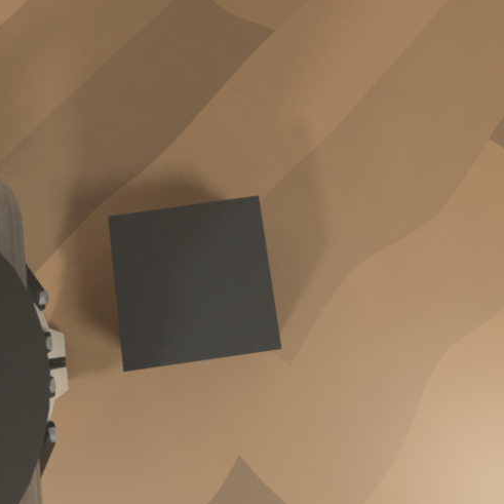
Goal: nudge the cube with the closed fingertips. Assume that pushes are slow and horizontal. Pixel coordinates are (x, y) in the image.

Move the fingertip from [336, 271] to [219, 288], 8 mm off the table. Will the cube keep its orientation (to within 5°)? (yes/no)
yes
